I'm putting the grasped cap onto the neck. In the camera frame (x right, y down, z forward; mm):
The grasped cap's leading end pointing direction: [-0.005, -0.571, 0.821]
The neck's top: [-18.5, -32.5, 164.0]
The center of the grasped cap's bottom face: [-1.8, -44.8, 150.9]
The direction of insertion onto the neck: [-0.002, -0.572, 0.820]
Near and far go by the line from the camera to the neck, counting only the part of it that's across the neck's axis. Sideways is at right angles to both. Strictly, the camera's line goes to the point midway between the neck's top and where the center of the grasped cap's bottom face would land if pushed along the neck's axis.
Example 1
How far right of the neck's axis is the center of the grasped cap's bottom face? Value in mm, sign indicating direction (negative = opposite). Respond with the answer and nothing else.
13.6
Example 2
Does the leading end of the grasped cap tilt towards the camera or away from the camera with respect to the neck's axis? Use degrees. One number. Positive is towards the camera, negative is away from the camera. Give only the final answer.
-0.1
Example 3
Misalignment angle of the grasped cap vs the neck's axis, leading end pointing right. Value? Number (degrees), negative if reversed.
-0.2
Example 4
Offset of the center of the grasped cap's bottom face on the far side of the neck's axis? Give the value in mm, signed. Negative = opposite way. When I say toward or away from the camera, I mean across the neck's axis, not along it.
-20.1
